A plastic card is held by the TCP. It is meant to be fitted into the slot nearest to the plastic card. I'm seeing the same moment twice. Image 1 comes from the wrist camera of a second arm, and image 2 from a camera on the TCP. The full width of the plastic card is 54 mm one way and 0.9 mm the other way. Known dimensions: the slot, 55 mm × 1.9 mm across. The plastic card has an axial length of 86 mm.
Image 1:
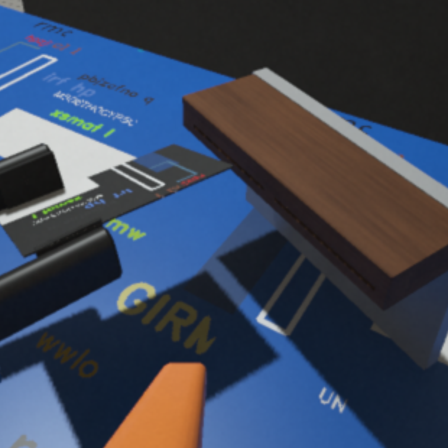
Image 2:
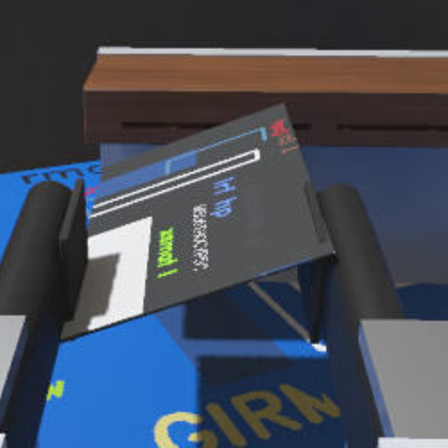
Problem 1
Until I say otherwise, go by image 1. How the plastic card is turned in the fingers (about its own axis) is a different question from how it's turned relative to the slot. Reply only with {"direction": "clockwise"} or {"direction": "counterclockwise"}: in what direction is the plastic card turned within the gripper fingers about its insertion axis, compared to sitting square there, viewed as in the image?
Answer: {"direction": "counterclockwise"}

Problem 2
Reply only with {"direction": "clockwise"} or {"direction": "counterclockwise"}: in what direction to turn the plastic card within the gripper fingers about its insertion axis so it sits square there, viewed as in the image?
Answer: {"direction": "clockwise"}

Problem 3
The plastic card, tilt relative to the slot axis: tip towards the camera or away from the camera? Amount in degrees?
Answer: 1 degree towards

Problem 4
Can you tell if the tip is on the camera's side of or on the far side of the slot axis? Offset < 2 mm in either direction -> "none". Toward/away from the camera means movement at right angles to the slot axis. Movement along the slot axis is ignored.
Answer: far side

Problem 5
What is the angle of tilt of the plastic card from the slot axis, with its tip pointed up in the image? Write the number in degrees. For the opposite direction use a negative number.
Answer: +2

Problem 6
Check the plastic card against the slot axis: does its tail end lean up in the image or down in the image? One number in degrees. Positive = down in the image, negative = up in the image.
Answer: +2

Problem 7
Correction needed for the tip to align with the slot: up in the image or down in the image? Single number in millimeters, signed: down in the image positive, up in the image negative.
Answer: +4.1

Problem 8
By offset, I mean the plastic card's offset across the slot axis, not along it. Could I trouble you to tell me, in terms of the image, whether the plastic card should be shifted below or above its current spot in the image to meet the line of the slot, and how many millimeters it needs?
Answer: Below, 4.1 mm

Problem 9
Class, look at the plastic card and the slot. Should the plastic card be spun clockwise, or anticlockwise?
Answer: clockwise
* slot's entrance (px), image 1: (226, 155)
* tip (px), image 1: (201, 154)
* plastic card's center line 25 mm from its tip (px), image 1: (151, 174)
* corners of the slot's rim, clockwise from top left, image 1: (194, 124), (262, 186), (262, 190), (194, 128)
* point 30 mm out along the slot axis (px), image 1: (166, 177)
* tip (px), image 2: (192, 136)
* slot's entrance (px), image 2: (216, 125)
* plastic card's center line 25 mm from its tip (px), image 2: (192, 170)
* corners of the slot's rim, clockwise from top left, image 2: (123, 121), (309, 123), (309, 130), (123, 128)
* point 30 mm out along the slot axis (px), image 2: (218, 161)
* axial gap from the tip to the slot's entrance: 8.4 mm
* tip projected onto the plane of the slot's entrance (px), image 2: (192, 127)
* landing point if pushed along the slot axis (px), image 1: (217, 148)

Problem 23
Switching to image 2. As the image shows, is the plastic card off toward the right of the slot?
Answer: No

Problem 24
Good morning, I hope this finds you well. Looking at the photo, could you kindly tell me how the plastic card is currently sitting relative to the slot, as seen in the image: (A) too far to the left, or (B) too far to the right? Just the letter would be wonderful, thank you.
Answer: A
